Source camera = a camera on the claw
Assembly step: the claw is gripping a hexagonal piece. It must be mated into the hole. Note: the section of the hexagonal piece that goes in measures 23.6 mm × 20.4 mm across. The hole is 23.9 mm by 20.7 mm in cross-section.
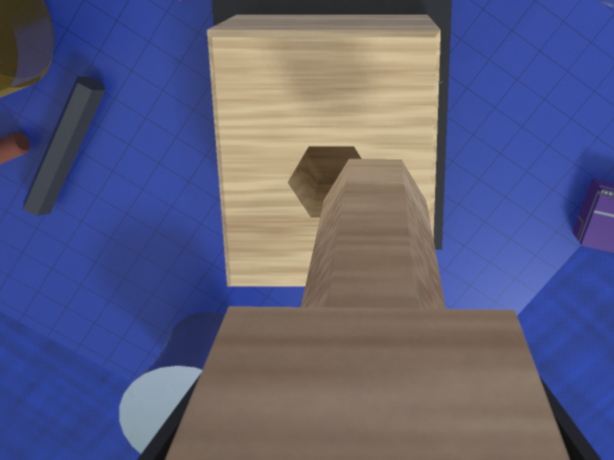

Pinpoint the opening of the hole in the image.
(332, 182)

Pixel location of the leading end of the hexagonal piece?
(375, 198)

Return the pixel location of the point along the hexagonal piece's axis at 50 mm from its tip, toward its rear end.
(372, 350)

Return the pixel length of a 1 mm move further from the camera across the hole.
3.4

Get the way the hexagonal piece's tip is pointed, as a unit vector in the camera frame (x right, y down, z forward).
[0.02, -0.28, 0.96]

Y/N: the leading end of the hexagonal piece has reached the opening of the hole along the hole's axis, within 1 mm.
no

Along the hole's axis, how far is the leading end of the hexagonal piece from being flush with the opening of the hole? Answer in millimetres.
19.8 mm

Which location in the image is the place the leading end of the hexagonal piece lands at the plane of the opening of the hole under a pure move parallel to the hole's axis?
(374, 166)

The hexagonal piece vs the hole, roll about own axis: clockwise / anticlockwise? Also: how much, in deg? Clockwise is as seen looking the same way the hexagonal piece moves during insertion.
0°

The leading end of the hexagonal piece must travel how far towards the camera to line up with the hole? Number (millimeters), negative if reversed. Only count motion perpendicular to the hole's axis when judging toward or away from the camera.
-5.5

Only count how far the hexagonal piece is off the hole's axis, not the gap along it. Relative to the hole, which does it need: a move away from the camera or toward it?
away

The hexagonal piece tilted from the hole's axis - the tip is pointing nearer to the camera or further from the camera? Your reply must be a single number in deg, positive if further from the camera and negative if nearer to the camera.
-1

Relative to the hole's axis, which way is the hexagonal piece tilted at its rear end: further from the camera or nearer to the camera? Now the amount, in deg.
further, 1°

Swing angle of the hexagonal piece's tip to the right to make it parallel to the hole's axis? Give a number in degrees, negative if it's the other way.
-1
